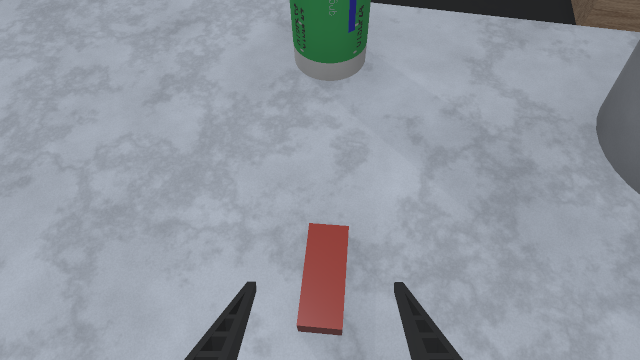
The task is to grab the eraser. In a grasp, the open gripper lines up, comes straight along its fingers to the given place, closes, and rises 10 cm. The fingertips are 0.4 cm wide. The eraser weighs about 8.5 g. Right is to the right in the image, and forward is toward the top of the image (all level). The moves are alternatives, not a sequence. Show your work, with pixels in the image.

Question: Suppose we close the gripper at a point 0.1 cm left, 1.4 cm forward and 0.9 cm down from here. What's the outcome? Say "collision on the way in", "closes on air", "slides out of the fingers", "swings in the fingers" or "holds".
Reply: Open fingertips: [260, 262] and [386, 263]
Their height above the table: 1.7 cm
Way in: clear.
Between the pads: nothing. They close 0.6 cm to the side of it.
Answer: closes on air

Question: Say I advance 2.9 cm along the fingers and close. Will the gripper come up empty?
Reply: Open fingertips: [266, 254] and [384, 254]
Their height above the table: 0.8 cm
Way in: clear.
The fingers overlap it by 0.7 cm from their tips.
Width at the pads: 2.0 cm
Once gripped, the pads press on it about 5° from head-on.
Weight: about 8.5 g
Center of mass: [324, 276]
The pads can hold that.
Answer: No

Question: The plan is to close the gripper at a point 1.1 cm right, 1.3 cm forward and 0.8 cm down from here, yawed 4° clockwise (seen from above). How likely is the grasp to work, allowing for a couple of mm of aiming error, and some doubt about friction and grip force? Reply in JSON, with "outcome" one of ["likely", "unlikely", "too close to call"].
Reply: Open fingertips: [285, 259] and [413, 267]
Their height above the table: 1.9 cm
Way in: clear.
Between the pads: nothing. They close 0.8 cm to the side of it.
Answer: {"outcome": "unlikely"}
